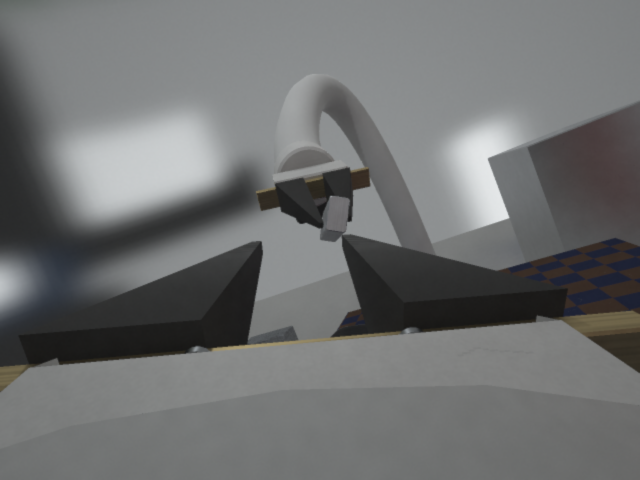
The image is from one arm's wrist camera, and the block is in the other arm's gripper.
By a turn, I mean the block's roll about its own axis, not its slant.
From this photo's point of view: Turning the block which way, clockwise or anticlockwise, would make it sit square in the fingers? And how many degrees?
Anticlockwise, 22 degrees

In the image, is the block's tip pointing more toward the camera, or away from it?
Toward

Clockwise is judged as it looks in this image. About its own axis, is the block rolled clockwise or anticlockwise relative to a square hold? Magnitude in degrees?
Clockwise, 22 degrees

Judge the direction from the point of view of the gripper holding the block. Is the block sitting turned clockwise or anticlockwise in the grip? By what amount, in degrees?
Anticlockwise, 22 degrees

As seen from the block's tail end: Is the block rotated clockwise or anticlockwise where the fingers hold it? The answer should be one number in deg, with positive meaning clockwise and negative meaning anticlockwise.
-22
